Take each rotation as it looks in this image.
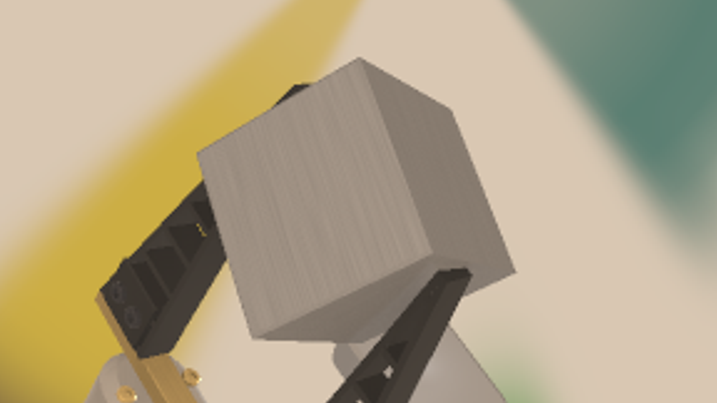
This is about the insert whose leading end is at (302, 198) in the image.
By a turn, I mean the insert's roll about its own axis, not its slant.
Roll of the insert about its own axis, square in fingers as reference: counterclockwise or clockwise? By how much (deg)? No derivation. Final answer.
Clockwise, 17 degrees
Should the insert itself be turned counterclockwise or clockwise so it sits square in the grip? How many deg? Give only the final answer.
Counterclockwise, 17 degrees
